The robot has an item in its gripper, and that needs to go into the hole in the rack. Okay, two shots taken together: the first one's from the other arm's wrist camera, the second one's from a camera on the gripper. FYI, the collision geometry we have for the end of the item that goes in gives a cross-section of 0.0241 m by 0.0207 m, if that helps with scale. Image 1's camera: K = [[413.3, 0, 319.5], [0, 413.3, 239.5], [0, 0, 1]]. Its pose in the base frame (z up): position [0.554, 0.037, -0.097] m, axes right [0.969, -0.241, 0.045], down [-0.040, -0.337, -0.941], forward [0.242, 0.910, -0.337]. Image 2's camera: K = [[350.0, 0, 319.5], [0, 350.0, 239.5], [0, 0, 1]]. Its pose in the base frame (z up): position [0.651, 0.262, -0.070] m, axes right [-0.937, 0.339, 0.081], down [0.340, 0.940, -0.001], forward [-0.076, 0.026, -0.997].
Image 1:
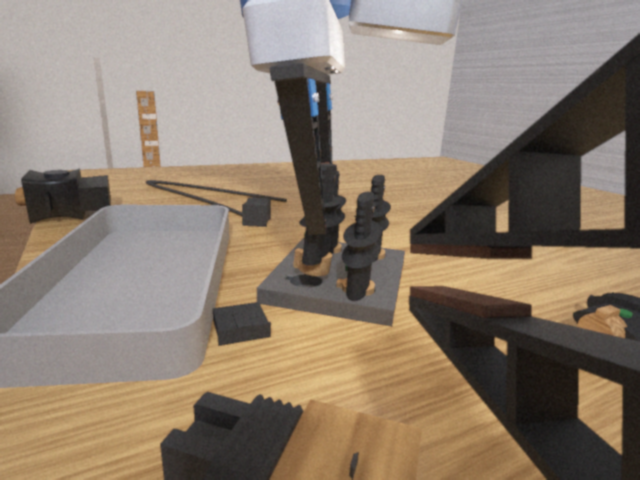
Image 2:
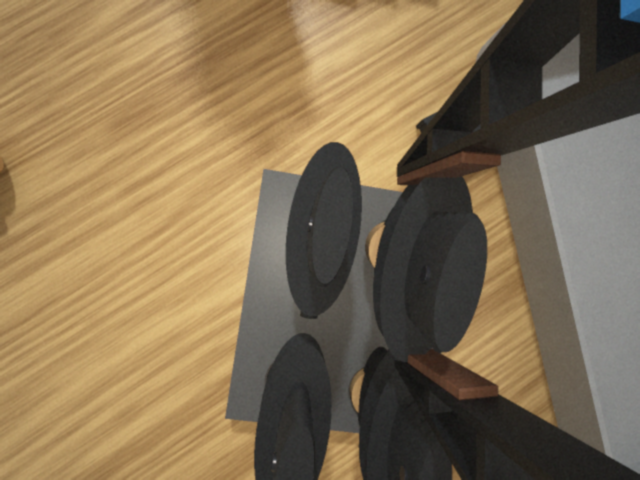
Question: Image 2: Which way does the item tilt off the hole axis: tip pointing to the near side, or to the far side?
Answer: Far side
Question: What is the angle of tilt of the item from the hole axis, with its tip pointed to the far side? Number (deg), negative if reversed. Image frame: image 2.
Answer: 4
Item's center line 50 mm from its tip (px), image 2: (430, 269)
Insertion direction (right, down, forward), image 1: [-0.05, 0.94, 0.34]
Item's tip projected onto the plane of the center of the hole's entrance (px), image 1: (313, 279)
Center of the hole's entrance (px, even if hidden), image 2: (397, 244)
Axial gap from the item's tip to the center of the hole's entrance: 6.8 mm
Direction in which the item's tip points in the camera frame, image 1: [-0.13, 0.96, 0.24]
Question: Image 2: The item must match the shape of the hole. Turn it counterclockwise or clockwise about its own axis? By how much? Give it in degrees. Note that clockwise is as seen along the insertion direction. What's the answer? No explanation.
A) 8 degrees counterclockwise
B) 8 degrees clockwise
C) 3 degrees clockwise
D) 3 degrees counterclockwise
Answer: D
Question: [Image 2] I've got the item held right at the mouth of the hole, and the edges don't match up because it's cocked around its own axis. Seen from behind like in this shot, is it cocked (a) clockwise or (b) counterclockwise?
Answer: a
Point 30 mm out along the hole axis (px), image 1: (307, 237)
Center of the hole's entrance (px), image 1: (306, 279)
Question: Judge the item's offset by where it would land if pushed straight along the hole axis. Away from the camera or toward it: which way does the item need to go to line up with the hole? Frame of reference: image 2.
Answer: away
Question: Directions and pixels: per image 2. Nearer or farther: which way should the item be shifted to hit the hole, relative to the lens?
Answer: Farther
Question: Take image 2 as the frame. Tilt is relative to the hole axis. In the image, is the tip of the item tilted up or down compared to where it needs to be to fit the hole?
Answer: up
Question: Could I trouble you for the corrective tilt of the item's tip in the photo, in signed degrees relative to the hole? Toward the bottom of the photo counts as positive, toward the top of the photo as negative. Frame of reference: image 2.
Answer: +6°
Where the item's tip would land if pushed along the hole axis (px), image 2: (385, 246)
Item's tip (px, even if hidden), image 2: (390, 246)
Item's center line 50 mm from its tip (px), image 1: (324, 195)
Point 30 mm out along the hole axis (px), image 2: (423, 245)
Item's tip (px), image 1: (313, 270)
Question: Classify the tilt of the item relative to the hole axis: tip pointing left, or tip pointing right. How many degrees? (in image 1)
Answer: Left, 5 degrees
